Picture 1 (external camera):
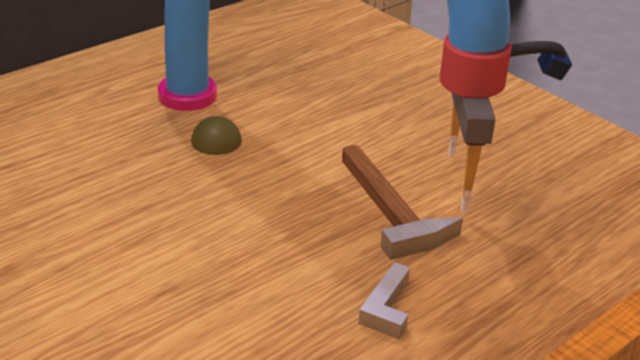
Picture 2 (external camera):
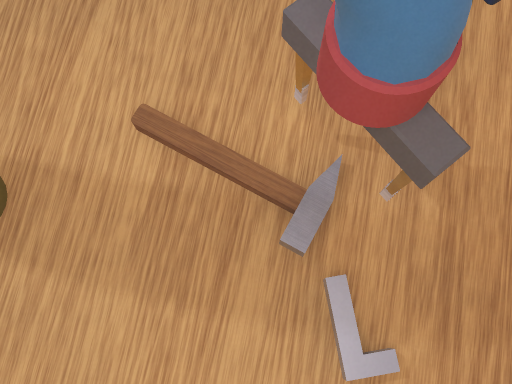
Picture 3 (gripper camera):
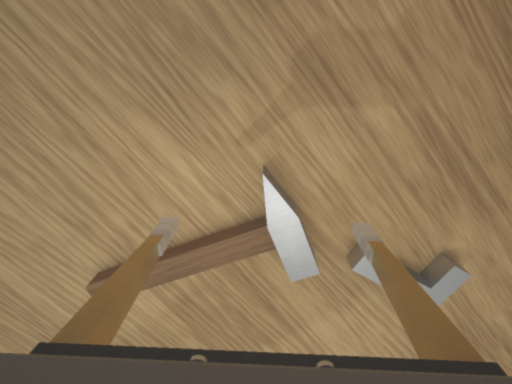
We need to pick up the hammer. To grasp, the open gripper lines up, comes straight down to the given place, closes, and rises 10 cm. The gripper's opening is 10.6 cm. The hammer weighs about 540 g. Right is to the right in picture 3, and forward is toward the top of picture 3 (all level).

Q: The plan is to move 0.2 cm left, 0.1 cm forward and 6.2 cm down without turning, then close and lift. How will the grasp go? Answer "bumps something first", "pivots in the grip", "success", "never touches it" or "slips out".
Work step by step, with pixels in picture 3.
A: Open fingertips: (198, 185) and (328, 188)
Their height above the table: 2.1 cm
Way in: clear.
The fingers overlap it by 0.6 cm from their tips.
Width at the pads: 1.0 cm
Once gripped, the pads press on it about 15° from head-on.
Weight: about 540 g
Center of mass: (275, 235), 5.0 cm horizontally from the middle of where it's gripped
That's more twist than the pads can resist.
Answer: pivots in the grip
